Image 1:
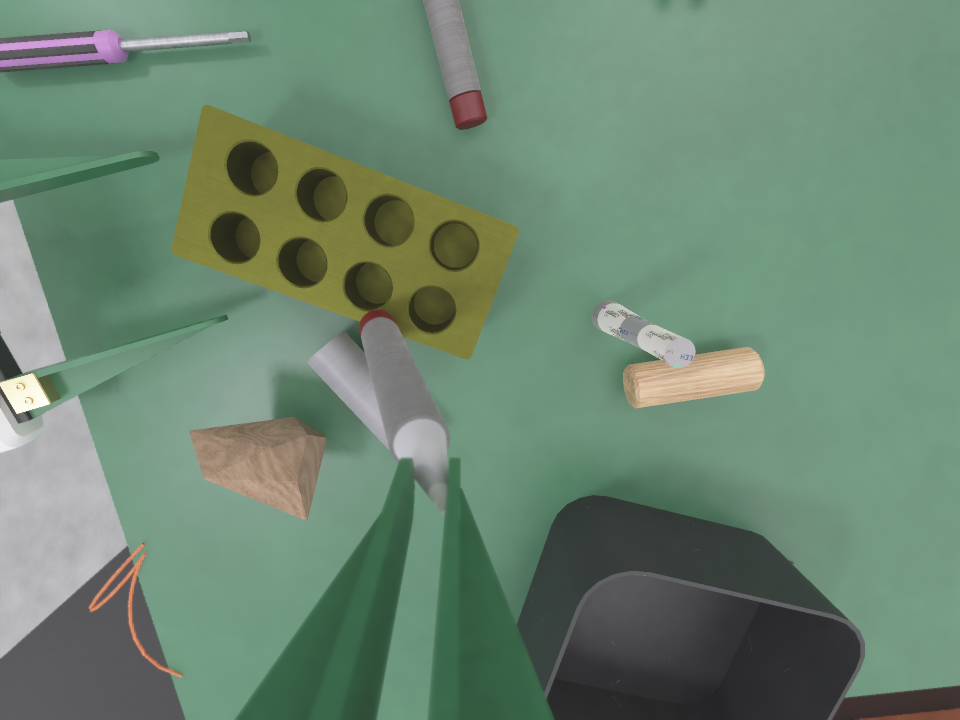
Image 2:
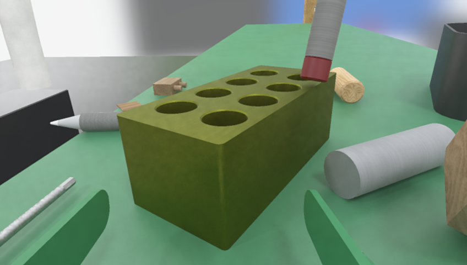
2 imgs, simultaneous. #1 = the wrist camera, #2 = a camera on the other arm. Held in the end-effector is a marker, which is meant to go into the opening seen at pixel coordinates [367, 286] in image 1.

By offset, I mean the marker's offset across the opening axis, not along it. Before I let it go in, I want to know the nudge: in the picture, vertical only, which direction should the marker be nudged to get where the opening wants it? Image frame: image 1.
Up

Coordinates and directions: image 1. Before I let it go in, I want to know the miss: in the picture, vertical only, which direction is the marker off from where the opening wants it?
Down

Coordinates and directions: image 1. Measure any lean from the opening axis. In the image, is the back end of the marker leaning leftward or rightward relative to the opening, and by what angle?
Rightward, 16°

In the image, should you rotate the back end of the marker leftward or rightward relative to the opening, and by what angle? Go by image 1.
Leftward, 16°

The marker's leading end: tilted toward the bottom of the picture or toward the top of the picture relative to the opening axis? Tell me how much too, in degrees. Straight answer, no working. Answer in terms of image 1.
9 degrees up

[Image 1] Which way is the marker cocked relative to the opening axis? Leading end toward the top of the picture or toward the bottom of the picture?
up
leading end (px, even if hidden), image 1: (377, 326)
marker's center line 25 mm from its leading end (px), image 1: (383, 344)
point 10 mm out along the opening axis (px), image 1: (363, 288)
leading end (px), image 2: (313, 80)
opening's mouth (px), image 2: (283, 86)
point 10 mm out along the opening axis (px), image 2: (283, 71)
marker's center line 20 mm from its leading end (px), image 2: (320, 48)
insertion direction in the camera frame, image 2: [0.03, 0.92, 0.40]
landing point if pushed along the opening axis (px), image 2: (312, 86)
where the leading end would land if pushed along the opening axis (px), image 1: (378, 325)
